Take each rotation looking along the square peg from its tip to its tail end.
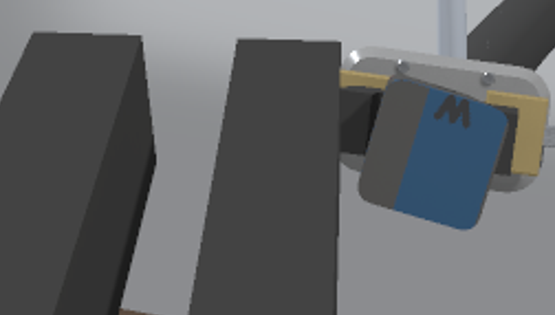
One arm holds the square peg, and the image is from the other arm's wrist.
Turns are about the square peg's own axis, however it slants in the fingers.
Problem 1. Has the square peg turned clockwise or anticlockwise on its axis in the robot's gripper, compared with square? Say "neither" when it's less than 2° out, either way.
Clockwise
